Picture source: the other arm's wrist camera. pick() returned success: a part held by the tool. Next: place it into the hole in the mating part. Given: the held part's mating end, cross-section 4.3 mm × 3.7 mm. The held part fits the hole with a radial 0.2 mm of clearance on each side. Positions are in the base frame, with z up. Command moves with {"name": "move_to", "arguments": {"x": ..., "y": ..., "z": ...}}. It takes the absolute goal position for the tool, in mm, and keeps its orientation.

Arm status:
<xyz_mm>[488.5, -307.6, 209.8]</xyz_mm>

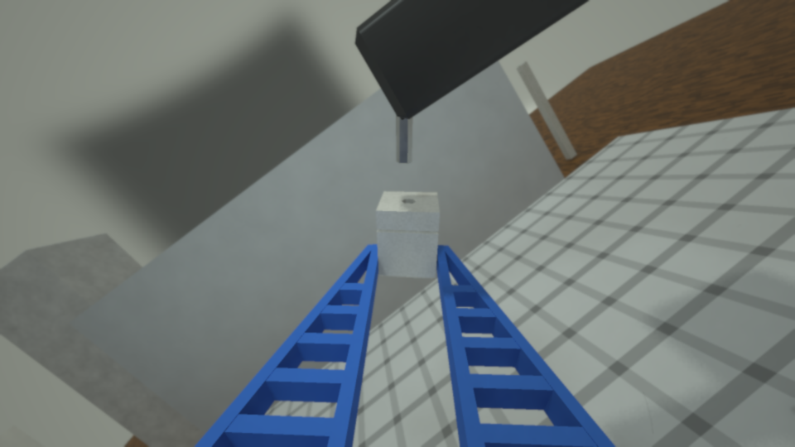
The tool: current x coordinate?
488.5 mm
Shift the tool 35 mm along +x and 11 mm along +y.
{"name": "move_to", "arguments": {"x": 523.5, "y": -296.6, "z": 209.8}}
